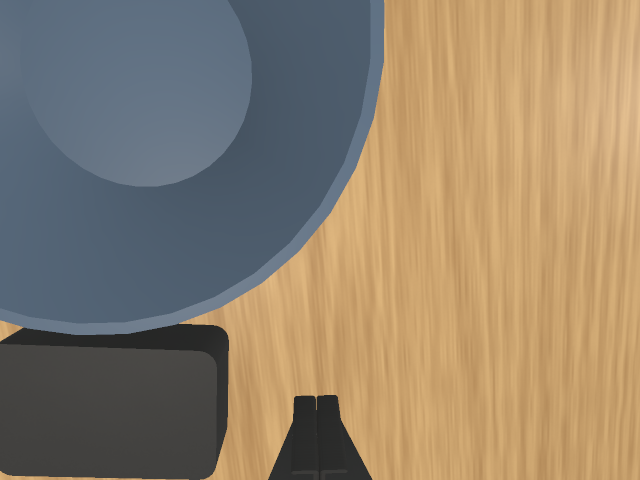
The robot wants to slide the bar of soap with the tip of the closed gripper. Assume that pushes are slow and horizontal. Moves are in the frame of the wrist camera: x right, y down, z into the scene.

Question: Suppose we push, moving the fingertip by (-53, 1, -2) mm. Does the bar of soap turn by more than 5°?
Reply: No
